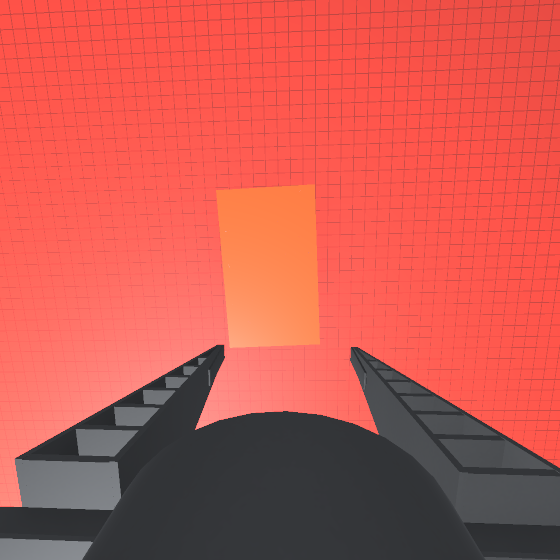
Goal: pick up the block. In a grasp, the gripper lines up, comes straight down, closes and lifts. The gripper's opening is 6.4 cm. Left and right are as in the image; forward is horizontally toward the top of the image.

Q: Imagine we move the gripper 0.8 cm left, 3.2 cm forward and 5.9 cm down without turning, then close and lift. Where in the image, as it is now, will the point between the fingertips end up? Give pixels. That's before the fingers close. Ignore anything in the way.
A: (276, 273)

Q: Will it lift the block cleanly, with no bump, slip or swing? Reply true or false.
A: true

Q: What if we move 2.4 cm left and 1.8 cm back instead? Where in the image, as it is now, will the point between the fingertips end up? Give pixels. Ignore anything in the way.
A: (241, 384)

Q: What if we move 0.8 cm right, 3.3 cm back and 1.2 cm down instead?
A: (300, 398)
